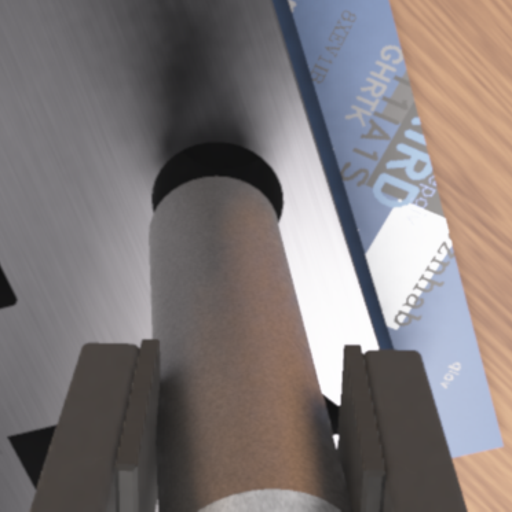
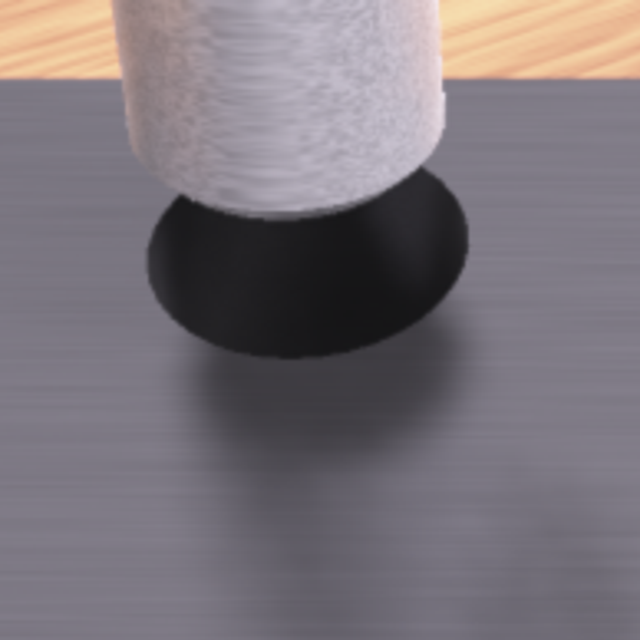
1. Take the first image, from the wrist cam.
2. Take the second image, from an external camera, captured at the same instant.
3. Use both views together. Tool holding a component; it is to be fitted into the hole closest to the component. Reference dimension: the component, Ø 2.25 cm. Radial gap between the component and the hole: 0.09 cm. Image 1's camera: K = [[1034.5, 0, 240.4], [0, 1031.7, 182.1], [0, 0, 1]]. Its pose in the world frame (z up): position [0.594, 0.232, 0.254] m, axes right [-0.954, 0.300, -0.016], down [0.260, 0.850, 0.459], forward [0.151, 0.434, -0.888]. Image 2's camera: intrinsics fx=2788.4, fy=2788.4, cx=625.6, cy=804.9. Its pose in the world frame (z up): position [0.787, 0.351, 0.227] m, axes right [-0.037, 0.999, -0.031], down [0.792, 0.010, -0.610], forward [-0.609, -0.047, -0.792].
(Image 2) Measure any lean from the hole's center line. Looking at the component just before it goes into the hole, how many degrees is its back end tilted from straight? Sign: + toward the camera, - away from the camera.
-6°
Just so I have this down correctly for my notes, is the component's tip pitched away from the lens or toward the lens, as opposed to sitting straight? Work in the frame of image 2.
Toward
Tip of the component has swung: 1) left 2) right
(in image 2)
1
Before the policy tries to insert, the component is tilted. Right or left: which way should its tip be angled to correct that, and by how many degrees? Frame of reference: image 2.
Right, 3 degrees
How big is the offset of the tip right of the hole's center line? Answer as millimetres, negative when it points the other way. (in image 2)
-0.2
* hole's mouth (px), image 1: [217, 201]
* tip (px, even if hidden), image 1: [213, 228]
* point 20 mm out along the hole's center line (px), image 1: [213, 258]
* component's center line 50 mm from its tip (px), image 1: [240, 417]
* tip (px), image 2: [289, 145]
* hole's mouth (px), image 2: [308, 246]
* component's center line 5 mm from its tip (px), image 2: [283, 84]
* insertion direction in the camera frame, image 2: [0.03, 0.61, 0.79]
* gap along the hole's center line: 9.9 mm
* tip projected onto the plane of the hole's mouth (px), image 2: [306, 250]
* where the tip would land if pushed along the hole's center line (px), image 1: [215, 201]
